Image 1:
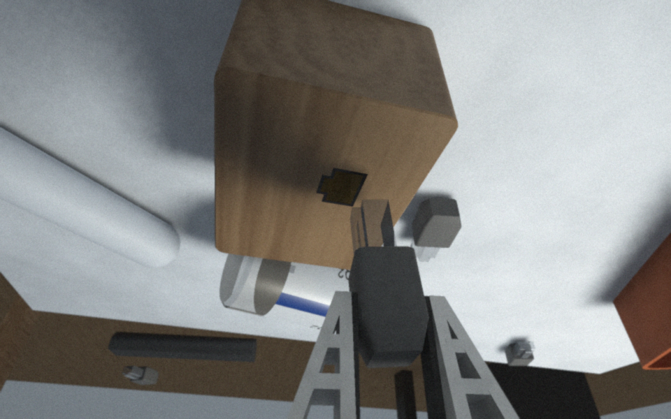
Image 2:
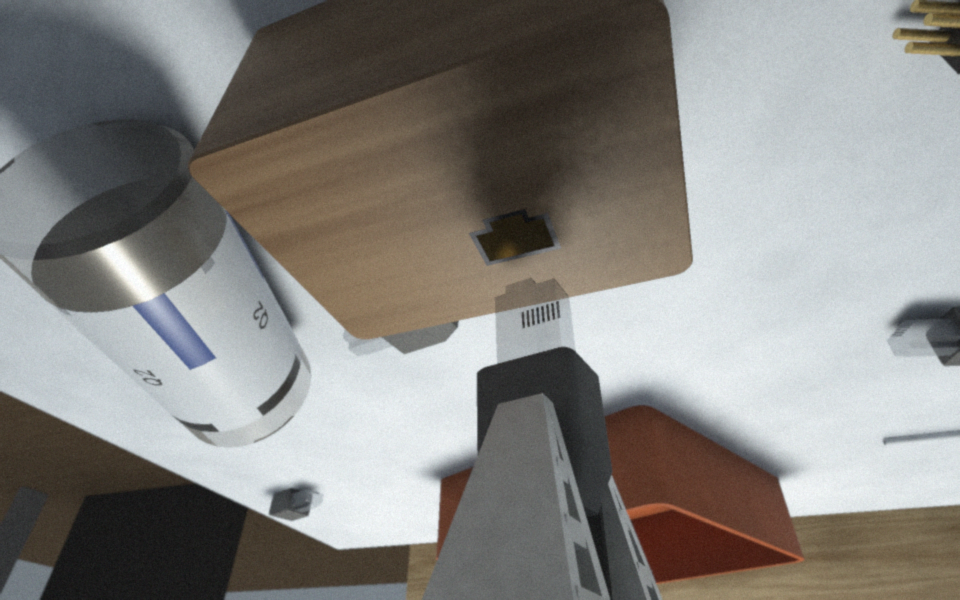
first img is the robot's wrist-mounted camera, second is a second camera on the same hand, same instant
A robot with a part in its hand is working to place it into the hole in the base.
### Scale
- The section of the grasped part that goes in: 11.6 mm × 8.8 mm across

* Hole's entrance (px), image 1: [343, 188]
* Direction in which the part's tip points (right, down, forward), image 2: [-0.01, -0.84, 0.54]
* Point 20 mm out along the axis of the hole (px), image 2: [519, 334]

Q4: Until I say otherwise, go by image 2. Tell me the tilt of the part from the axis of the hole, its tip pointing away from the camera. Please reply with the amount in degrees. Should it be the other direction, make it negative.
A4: -5

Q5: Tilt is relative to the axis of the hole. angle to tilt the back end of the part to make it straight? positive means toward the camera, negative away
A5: +5°
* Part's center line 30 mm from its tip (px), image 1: [388, 325]
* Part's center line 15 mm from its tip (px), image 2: [537, 372]
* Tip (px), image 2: [531, 295]

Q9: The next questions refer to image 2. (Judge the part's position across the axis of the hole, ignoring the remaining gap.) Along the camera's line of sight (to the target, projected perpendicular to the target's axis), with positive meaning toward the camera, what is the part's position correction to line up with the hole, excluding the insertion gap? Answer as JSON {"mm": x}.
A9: {"mm": 7}

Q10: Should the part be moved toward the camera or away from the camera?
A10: toward the camera

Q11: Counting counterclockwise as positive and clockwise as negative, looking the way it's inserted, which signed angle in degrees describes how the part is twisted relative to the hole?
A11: 9°

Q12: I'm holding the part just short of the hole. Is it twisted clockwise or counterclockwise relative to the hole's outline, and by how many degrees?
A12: Counterclockwise, 9 degrees.
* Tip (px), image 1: [371, 212]
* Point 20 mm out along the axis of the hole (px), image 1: [343, 252]
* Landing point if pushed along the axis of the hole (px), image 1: [370, 191]
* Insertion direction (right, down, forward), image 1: [0.01, -0.79, 0.61]
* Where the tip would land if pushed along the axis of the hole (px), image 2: [530, 266]
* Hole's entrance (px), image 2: [515, 240]

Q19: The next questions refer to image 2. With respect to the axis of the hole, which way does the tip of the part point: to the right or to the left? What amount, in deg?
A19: Left, 1°
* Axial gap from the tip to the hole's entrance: 7 mm

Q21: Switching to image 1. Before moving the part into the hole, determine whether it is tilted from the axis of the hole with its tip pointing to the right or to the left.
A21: Left

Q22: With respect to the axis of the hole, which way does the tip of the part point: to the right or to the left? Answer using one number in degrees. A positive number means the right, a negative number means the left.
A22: -4
